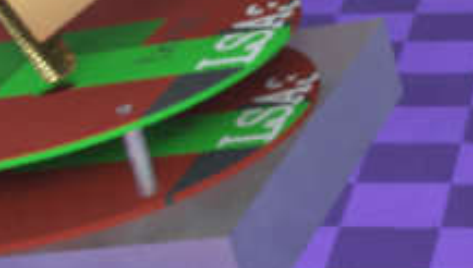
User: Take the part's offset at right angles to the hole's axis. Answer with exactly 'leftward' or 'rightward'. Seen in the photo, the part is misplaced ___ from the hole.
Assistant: rightward
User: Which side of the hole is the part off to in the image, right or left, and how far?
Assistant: Right, 1.9 mm
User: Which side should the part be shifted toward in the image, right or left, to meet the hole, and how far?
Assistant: Left, 1.9 mm
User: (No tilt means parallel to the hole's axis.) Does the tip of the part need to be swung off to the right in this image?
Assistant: No.
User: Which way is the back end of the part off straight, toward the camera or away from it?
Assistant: Toward the camera, by 11°.
